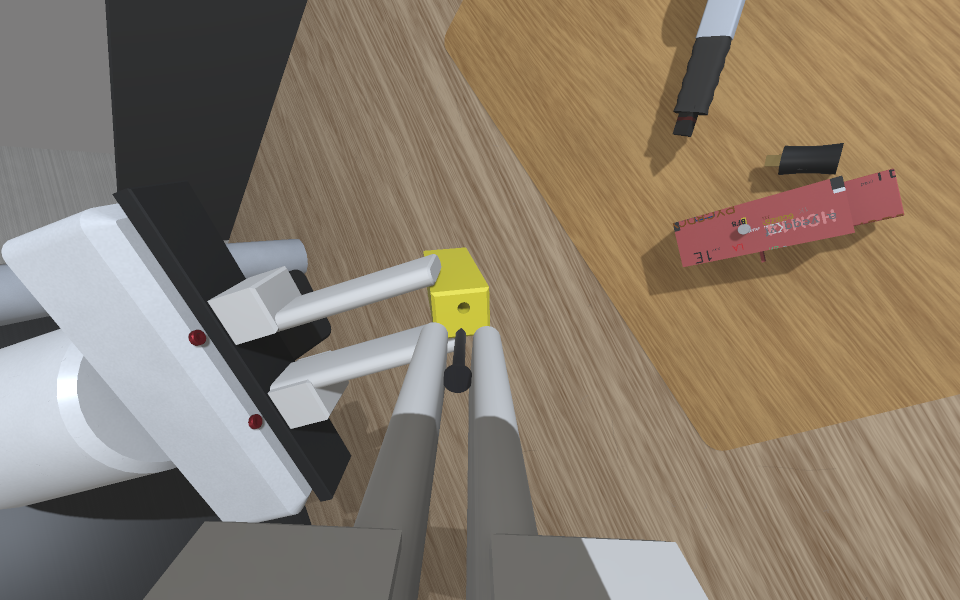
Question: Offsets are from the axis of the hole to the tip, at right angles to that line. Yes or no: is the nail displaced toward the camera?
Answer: Yes
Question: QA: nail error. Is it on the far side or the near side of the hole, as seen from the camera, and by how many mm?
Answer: Near side, 1.2 mm
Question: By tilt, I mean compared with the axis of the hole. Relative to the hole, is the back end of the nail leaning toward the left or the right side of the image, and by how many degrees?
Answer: Toward the left side, 7 degrees
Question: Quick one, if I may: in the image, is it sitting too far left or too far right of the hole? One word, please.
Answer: left
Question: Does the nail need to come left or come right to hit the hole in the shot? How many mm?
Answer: Right, 2.5 mm
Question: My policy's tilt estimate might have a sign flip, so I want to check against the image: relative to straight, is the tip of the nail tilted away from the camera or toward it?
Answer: The tip is tilted away from the camera.
